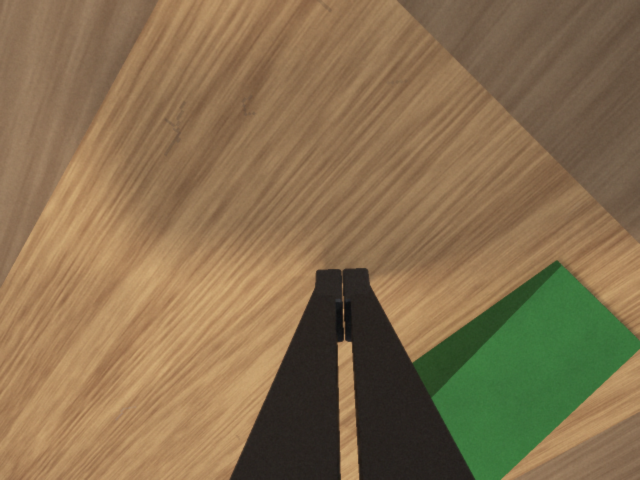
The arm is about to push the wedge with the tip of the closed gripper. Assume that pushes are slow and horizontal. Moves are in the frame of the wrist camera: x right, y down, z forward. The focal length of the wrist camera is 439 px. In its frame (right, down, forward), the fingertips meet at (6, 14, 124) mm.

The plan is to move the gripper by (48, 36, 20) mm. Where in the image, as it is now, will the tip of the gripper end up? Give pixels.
(485, 392)

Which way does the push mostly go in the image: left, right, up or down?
right

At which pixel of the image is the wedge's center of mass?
(490, 393)

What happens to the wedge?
It slides along with almost no turn.
